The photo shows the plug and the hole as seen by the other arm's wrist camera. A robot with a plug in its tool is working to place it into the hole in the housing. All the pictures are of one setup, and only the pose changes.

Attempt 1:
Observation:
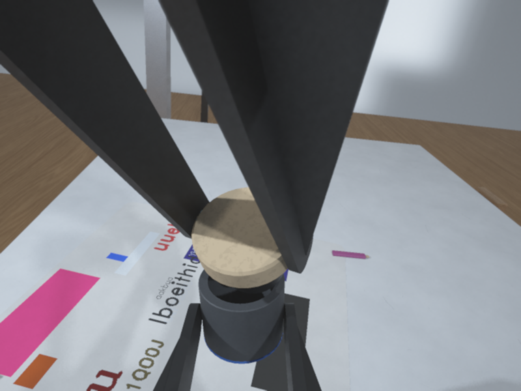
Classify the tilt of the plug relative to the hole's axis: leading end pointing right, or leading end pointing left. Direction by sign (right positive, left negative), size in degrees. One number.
8
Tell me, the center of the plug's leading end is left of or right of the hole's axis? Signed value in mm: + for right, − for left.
6
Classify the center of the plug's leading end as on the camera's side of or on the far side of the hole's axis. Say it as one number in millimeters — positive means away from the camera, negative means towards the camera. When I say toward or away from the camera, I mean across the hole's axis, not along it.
3

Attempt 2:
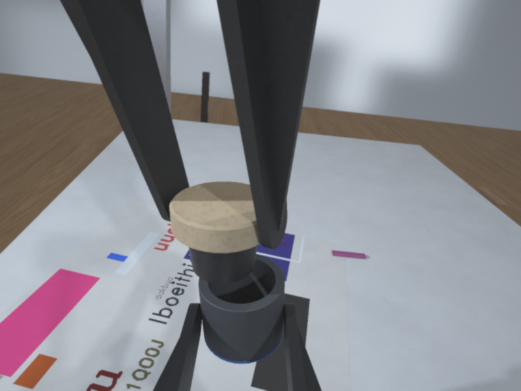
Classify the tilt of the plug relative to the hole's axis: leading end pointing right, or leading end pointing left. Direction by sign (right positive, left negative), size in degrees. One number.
-2
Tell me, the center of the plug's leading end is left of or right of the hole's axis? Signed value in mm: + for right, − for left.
-8

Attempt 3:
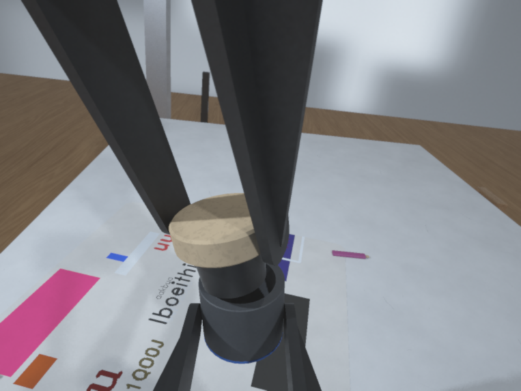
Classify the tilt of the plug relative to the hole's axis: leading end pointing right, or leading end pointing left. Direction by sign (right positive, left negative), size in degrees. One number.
7
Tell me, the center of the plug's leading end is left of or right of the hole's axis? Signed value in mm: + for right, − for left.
-3
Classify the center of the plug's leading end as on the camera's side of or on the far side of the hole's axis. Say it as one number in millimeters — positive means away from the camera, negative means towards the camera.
-6

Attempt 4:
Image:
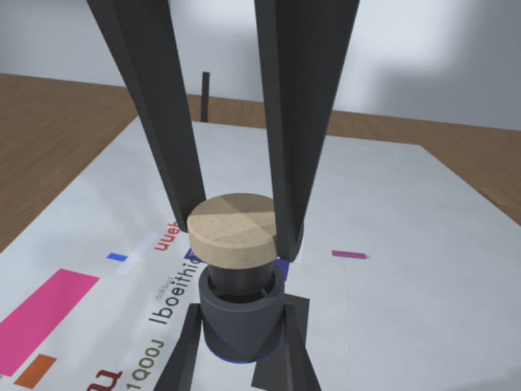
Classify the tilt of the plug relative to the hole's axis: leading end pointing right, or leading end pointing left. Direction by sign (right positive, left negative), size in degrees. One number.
0
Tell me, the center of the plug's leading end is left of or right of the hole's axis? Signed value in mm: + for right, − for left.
0
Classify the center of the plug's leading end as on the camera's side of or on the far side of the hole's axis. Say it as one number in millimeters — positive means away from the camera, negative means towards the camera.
0

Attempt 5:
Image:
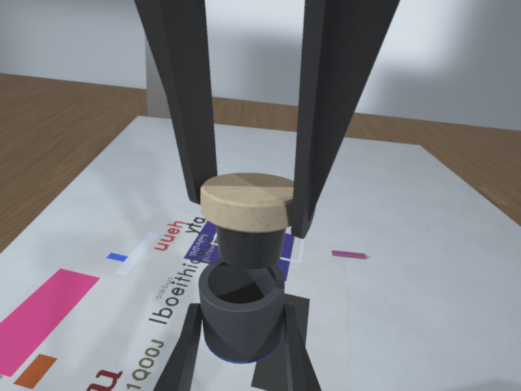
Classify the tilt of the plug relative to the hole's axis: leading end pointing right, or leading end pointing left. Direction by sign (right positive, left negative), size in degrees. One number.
-3
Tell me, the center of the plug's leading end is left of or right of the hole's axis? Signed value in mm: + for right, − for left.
4
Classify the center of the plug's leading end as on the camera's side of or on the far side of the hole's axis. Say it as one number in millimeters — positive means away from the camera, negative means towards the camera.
1

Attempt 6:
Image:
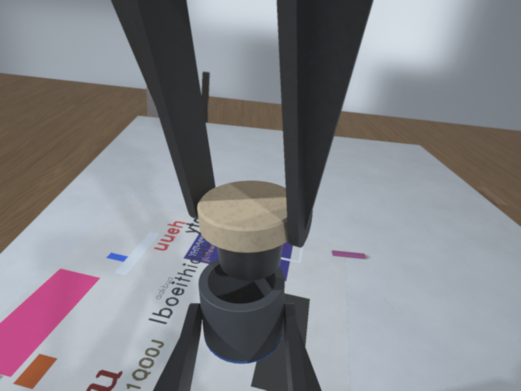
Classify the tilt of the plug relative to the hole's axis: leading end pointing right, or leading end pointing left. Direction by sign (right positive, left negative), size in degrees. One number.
1
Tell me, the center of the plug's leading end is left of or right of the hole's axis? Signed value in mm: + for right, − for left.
4
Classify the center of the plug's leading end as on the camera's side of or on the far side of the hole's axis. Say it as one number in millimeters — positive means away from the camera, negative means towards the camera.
4

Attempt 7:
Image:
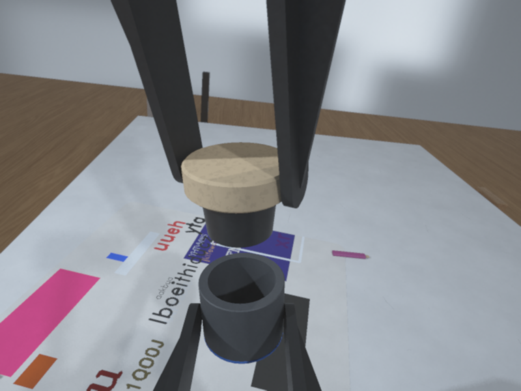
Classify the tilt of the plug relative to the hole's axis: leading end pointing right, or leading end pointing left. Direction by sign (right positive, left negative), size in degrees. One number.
0
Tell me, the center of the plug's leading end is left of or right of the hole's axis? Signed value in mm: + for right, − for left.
0
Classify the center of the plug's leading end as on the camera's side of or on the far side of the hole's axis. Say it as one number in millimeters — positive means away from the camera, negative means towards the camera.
0

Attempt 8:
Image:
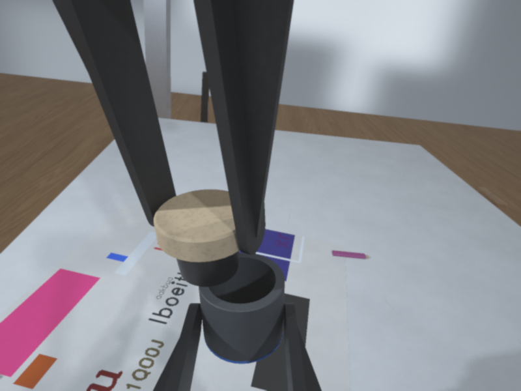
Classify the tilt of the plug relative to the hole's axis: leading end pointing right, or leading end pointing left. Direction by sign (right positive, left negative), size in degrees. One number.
1
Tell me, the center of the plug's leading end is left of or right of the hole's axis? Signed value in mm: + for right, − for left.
-15
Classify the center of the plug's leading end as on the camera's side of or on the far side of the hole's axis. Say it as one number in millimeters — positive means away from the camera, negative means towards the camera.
10
